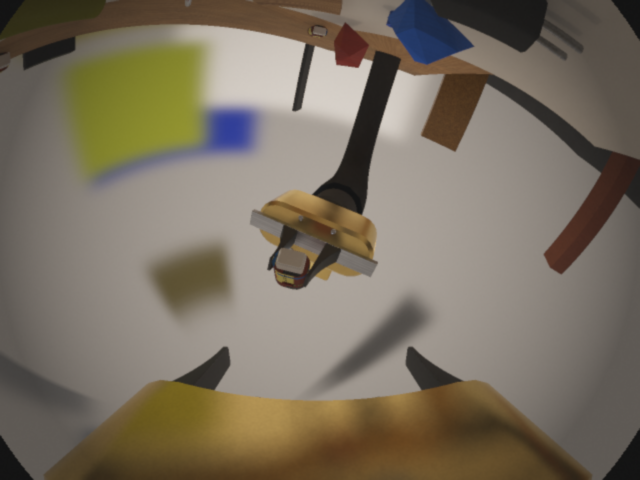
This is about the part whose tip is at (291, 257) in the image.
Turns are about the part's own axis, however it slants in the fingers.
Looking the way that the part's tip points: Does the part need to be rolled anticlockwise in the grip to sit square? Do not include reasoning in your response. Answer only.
Yes
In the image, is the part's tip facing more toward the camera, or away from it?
Toward
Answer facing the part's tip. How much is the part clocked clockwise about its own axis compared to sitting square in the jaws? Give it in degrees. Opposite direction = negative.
-11.6
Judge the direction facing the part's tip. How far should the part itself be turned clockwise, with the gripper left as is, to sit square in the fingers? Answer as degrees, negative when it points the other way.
+11.6
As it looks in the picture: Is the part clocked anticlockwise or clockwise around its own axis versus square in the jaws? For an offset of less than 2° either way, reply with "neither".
Anticlockwise
